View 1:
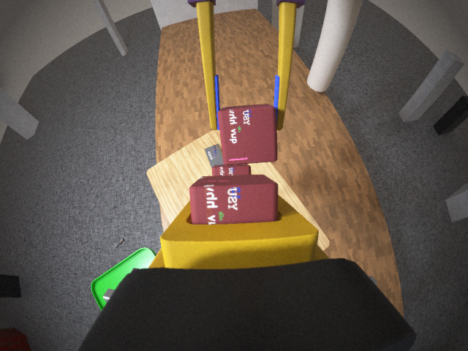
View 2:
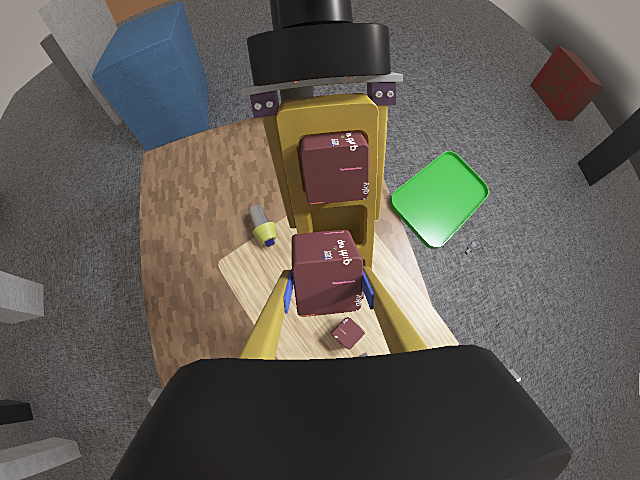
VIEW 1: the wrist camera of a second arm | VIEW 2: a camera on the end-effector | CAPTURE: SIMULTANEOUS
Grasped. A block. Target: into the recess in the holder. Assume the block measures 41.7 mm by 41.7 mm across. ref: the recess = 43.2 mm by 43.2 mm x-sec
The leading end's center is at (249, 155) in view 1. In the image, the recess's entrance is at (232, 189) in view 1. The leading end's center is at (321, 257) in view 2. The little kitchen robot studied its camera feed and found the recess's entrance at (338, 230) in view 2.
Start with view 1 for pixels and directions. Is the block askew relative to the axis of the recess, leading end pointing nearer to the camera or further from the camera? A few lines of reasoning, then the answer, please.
If it were straight, the block would be seen about 89° from end-on
It's seen about 72° from end-on
Its rear end leans 89 - 72 = 17° nearer to the camera, so its leading end points further from the camera
So: further
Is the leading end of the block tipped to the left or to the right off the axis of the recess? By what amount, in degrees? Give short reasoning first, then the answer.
Leading end at (249, 155)
30 mm back along its center line: (246, 119)
If it were straight, that would be at (248, 119)
The difference has a component of 2.0 px to the left
At about 1.21 px/mm, that's 2.0 / 1.21 = 1.7 mm
Its rear end leans asin(1.7 / 30) = 3° that way, so its leading end points to the right
So: 3° right
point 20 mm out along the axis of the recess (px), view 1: (231, 166)
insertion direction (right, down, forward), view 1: [0.03, 0.99, 0.12]
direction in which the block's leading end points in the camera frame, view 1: [0.10, 0.91, 0.40]
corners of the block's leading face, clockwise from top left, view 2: (292, 234), (348, 230), (348, 276), (297, 281)
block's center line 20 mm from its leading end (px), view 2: (325, 271)
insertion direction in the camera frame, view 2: [-0.06, -0.68, 0.73]
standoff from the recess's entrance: 28.7 mm
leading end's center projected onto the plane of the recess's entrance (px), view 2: (319, 231)
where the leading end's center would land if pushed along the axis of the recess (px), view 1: (250, 188)
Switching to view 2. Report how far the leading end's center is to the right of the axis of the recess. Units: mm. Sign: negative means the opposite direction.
-15.3
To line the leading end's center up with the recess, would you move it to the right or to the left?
right
